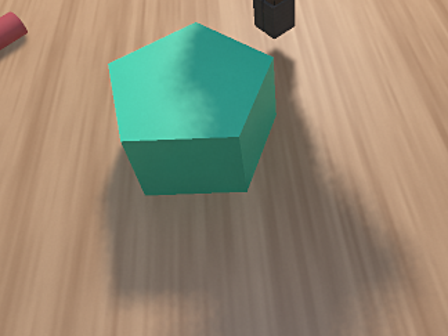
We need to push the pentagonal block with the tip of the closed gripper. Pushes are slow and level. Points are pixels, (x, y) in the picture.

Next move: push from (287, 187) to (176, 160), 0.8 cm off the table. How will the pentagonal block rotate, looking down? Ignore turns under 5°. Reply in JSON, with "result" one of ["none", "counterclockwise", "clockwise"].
{"result": "clockwise"}
